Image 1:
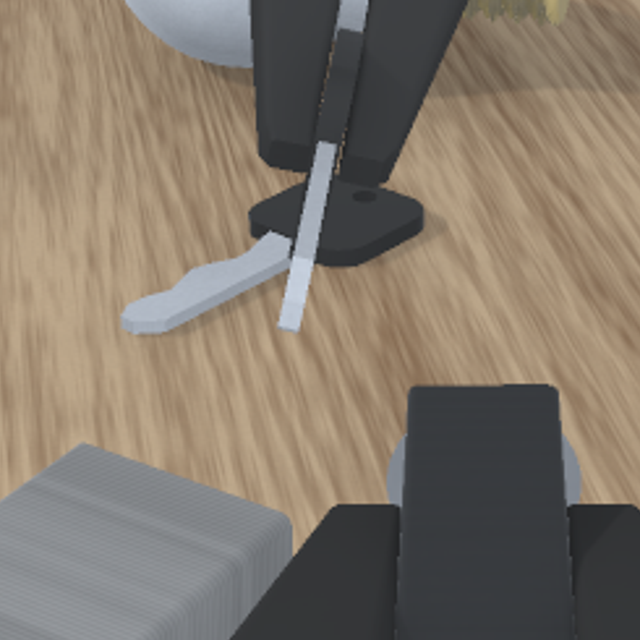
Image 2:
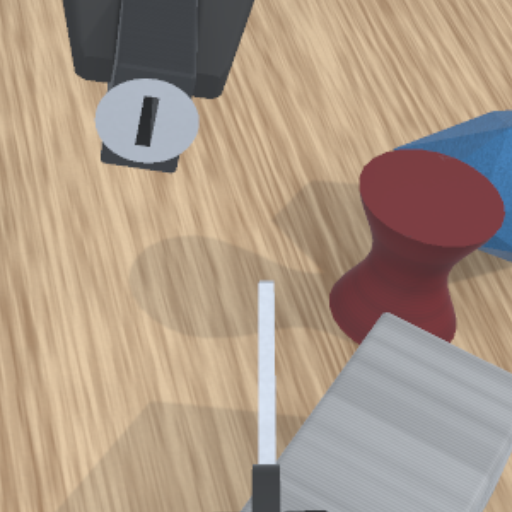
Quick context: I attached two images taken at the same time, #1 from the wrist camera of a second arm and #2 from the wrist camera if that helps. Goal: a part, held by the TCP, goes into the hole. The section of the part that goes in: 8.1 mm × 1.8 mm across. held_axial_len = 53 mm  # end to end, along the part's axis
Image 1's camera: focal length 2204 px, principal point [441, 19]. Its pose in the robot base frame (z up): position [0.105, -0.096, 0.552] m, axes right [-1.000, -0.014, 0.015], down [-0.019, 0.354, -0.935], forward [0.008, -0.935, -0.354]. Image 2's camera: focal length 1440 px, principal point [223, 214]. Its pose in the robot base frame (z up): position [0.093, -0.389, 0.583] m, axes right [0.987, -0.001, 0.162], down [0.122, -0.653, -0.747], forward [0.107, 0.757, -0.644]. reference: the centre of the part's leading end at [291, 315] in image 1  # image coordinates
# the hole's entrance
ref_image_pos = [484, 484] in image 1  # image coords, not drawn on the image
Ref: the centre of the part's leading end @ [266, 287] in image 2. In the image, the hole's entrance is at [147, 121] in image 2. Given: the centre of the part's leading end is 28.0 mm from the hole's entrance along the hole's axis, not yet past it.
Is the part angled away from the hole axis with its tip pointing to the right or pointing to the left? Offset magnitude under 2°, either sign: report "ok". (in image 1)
ok
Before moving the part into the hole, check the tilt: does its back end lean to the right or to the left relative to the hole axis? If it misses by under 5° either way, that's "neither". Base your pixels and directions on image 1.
neither
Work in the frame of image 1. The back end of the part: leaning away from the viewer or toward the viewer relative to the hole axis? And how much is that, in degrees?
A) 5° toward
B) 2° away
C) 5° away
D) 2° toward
C
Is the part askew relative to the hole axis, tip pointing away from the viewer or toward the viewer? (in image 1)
Toward
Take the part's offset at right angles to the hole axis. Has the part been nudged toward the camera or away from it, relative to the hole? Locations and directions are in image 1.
Away from it
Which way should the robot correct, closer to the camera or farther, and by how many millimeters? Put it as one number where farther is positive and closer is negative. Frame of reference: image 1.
-3 mm
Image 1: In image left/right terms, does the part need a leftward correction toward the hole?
No
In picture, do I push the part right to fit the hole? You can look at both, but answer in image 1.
Yes
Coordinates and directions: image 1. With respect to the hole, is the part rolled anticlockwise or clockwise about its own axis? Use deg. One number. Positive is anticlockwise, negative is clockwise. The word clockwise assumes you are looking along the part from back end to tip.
13
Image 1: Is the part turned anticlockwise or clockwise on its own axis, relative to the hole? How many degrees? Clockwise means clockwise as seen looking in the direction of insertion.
Anticlockwise, 13°
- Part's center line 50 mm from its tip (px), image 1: [332, 117]
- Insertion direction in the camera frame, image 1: [-0.01, 0.37, -0.93]
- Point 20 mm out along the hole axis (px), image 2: [141, 216]
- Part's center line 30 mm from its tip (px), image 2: [267, 492]
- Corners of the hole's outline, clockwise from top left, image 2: [144, 95], [159, 97], [149, 146], [134, 144]
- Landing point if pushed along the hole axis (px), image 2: [261, 149]
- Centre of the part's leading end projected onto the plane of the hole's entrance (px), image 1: [261, 505]
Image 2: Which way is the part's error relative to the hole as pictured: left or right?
Right
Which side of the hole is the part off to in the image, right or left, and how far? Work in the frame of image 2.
Right, 16 mm
